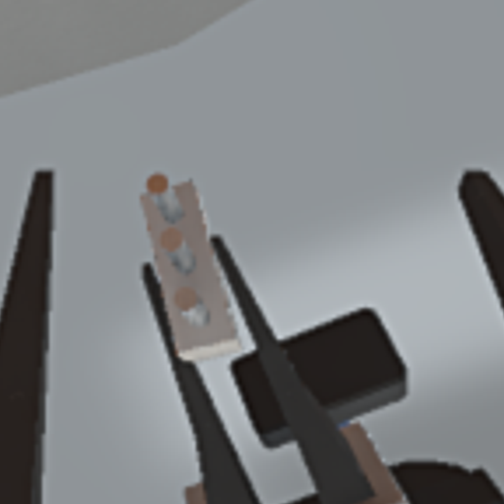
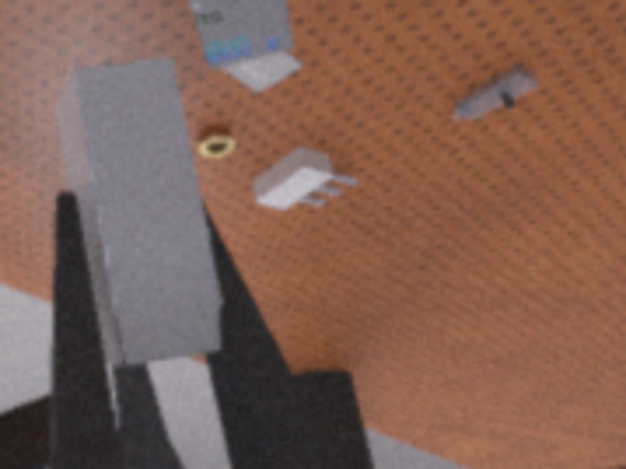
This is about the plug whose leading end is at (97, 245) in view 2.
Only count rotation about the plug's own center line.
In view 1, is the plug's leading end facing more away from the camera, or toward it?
toward

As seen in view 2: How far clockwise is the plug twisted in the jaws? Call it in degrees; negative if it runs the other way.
-8

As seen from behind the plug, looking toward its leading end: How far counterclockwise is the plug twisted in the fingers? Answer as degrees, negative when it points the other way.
8

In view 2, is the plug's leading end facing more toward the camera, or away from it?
away

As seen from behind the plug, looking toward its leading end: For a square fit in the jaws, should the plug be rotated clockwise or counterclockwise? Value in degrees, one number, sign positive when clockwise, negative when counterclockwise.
8

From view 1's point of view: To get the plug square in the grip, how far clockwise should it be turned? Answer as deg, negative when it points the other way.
-8
